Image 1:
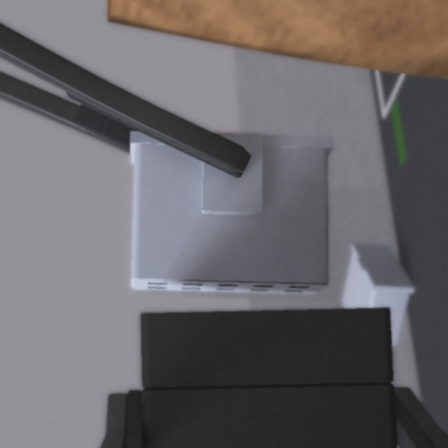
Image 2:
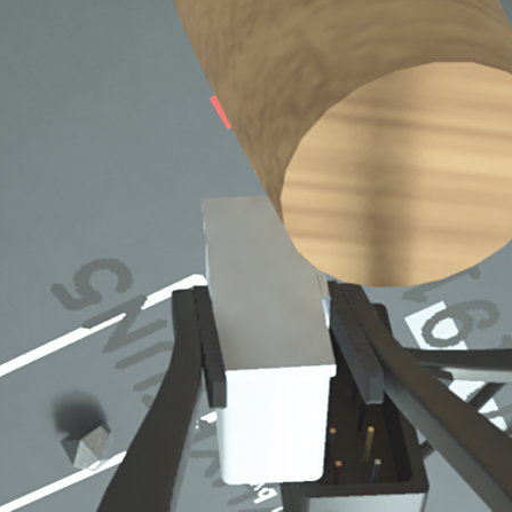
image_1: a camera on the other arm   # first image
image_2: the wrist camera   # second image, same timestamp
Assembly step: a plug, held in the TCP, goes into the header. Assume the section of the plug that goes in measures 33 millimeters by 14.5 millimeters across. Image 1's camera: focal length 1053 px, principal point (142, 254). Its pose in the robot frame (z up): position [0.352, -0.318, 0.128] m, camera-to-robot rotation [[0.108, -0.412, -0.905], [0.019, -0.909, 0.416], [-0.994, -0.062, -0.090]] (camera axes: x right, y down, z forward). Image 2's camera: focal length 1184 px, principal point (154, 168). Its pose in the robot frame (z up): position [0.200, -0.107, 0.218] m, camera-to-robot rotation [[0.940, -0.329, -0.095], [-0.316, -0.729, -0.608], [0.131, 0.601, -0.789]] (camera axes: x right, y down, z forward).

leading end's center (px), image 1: (227, 287)
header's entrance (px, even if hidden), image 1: (259, 314)
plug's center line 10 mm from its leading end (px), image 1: (227, 230)
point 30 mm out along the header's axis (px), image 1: (252, 128)
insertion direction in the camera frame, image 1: [0.02, 0.99, -0.13]
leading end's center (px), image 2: (260, 393)
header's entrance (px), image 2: (346, 393)
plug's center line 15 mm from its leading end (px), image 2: (262, 326)
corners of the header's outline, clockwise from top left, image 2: (287, 315), (375, 312), (414, 481), (314, 485)
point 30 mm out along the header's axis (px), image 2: (365, 262)
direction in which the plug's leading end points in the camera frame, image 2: [0.04, 0.78, 0.63]
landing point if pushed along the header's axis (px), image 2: (259, 416)
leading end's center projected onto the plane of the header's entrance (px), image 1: (228, 320)
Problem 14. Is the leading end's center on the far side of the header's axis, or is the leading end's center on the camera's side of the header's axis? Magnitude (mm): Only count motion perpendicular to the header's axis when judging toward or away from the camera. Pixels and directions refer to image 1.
far side, 13.9 mm
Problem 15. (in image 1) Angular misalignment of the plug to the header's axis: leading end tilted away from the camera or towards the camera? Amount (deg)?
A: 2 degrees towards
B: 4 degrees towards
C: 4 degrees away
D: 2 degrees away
A
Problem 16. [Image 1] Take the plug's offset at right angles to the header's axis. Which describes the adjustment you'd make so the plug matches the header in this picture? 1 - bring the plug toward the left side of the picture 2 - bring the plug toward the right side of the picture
2
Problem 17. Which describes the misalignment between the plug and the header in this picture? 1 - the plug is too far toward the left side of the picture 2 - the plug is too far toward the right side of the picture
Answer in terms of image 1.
1
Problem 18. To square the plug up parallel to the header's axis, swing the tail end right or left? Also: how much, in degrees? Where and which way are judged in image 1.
left, 3 degrees
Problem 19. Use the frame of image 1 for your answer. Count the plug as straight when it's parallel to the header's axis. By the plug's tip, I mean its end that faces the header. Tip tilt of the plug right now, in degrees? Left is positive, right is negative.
+3°
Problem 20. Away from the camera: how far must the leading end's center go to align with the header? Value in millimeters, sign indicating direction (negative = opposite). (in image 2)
6.7
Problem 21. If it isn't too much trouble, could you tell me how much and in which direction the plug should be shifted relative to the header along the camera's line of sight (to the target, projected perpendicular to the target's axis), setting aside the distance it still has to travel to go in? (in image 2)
6.7 mm away from the camera
